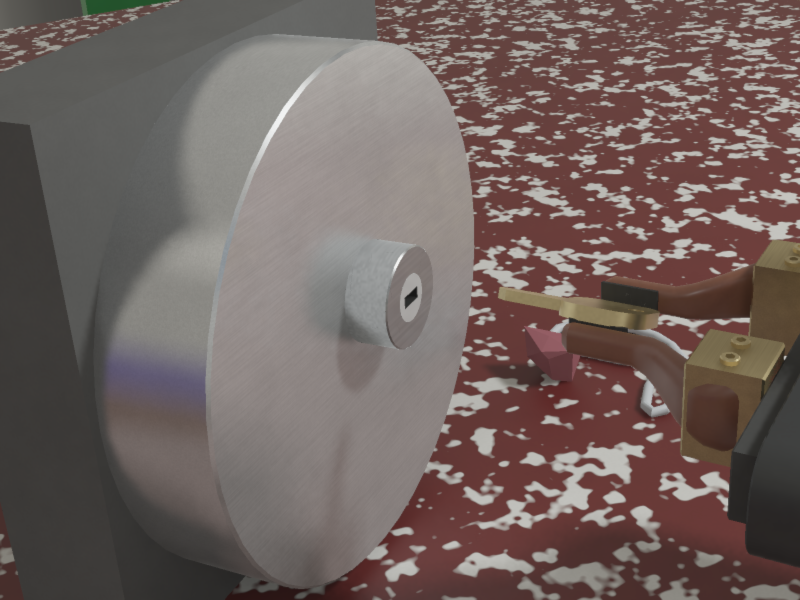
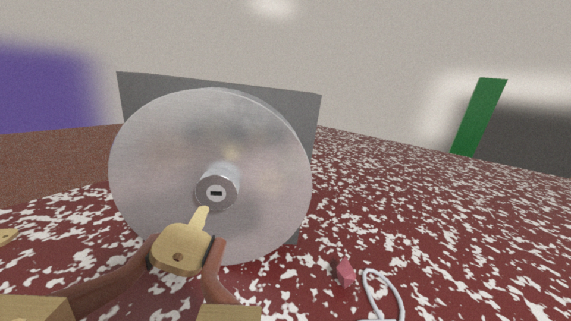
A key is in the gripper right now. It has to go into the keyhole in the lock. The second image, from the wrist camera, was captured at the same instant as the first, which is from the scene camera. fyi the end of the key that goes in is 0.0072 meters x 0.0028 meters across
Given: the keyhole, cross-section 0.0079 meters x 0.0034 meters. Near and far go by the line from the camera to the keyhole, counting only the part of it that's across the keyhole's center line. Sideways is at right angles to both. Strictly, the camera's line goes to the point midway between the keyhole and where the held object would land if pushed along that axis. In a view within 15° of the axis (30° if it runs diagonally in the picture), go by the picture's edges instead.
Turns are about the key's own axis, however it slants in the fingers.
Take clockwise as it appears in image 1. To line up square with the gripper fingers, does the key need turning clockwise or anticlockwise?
anticlockwise
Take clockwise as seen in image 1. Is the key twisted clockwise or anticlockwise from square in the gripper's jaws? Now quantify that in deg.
clockwise, 22°
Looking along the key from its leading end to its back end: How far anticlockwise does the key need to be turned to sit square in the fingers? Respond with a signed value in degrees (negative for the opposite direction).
-22
